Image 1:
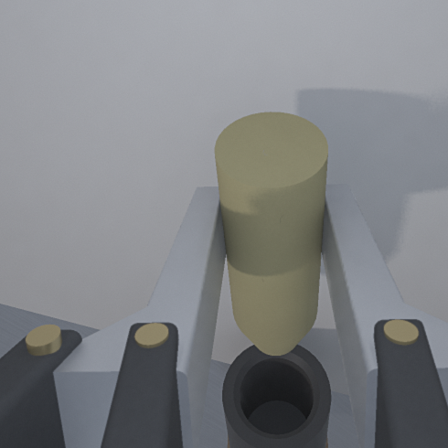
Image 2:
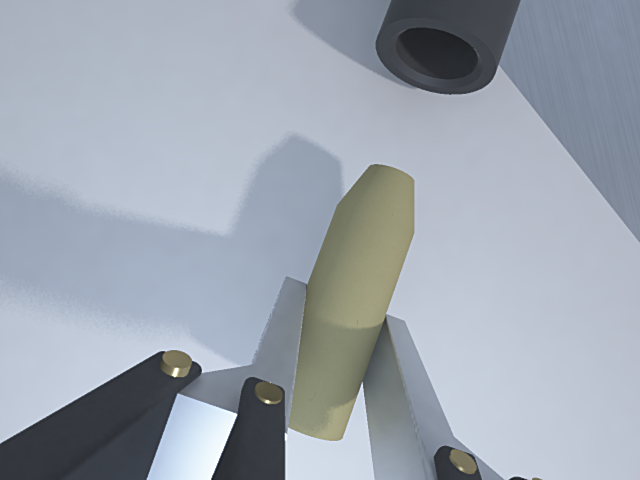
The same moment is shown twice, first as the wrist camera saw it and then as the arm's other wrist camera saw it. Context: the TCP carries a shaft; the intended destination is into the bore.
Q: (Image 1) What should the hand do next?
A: It's lined up and straight, so push it straight in.
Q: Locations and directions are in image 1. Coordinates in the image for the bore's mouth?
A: (276, 391)
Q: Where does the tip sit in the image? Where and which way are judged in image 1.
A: (275, 332)
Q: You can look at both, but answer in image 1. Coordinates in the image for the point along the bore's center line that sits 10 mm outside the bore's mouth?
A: (276, 377)
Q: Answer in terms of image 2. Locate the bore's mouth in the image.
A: (433, 60)
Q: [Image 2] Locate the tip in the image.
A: (391, 174)
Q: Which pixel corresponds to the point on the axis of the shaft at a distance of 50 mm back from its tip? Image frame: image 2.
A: (332, 336)
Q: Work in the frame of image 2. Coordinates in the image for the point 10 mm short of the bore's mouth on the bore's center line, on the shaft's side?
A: (422, 89)
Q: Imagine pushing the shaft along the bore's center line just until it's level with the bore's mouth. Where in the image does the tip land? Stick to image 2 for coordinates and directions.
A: (433, 60)
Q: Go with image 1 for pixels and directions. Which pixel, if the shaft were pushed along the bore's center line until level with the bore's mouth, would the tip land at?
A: (276, 391)
